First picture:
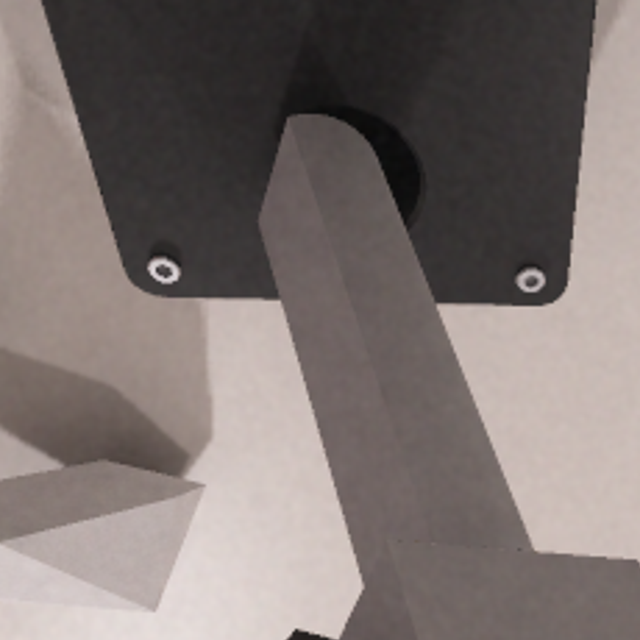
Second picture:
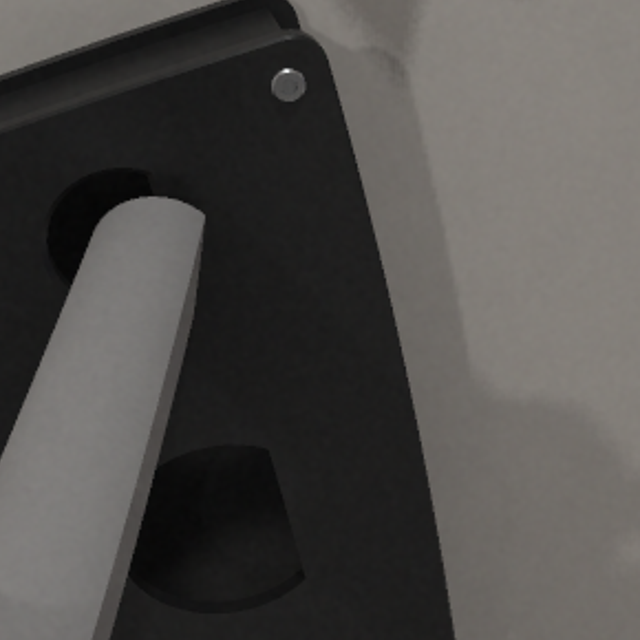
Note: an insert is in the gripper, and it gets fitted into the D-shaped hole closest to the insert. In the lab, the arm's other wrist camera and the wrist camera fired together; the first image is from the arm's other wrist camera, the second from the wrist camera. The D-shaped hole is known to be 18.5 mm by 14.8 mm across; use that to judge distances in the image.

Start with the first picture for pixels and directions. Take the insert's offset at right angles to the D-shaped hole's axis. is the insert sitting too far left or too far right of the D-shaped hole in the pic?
too far left
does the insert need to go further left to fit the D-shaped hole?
no
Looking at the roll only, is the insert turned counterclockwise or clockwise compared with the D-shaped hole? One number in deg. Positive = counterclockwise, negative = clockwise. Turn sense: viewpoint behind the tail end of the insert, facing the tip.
-22.6
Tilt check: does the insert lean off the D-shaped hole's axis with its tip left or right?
left
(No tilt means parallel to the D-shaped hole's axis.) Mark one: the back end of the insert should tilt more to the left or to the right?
left
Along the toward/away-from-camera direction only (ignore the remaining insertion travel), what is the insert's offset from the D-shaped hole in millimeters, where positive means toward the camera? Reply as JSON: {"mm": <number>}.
{"mm": 1.4}
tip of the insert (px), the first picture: [311, 182]
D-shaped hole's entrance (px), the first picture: [346, 182]
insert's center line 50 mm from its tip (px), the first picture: [411, 472]
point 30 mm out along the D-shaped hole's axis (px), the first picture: [341, 342]
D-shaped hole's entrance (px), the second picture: [122, 244]
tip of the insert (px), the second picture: [159, 260]
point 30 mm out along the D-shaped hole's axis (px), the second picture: [132, 375]
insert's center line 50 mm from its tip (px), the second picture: [66, 557]
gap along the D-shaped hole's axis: 0.33 cm
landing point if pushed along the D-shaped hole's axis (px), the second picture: [157, 248]
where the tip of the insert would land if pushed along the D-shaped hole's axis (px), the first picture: [312, 166]
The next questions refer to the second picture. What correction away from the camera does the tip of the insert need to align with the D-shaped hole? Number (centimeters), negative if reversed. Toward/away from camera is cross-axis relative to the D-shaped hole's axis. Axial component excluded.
-0.11
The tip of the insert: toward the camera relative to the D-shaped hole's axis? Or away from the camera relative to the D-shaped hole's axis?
away
